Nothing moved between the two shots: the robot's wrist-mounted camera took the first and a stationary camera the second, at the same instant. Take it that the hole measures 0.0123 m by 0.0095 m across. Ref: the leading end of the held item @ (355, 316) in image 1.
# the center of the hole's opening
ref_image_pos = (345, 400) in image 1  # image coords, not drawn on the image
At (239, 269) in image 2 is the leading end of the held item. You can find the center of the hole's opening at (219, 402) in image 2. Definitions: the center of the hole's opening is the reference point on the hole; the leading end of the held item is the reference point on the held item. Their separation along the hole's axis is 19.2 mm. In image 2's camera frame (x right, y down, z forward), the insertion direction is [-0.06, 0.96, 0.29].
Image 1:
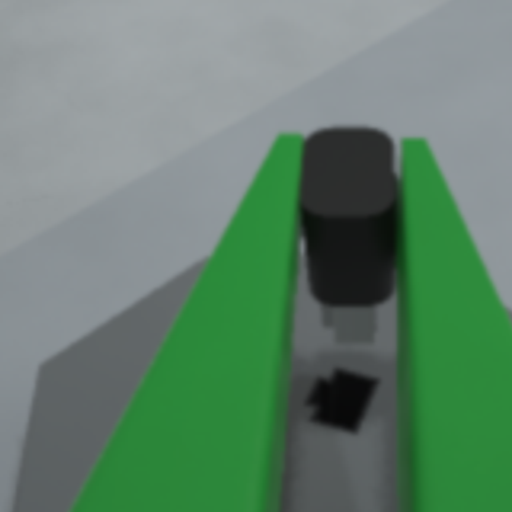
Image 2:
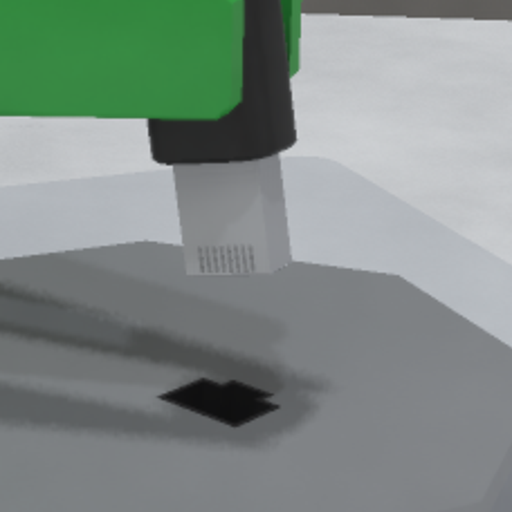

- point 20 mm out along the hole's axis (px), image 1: (348, 325)
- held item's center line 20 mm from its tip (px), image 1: (351, 246)

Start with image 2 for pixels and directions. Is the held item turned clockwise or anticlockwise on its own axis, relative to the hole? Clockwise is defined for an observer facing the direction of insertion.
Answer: anticlockwise

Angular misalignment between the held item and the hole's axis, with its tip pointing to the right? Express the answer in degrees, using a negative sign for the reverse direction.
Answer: 8

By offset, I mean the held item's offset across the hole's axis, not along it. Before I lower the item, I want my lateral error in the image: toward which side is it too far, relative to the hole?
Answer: The right.

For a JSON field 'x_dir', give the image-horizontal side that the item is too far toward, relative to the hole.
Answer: right

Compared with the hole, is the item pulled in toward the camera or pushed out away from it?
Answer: Pulled in

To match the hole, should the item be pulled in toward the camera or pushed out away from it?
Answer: Pushed out
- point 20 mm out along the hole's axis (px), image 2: (222, 257)

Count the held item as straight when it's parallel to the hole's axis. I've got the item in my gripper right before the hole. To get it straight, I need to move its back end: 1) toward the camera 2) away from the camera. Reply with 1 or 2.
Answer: 1

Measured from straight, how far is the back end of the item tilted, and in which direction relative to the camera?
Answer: 8°, away from the camera
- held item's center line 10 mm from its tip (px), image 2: (230, 192)
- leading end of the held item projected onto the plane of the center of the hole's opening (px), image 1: (352, 387)
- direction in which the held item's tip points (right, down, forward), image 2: [0.10, 0.98, 0.18]
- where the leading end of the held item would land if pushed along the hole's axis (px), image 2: (236, 409)
